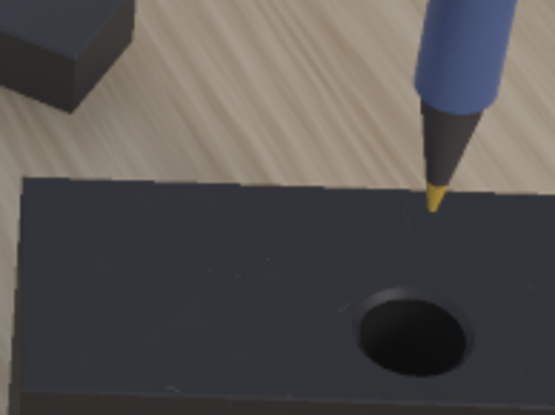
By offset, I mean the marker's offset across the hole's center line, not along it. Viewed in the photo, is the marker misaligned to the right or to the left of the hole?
Left
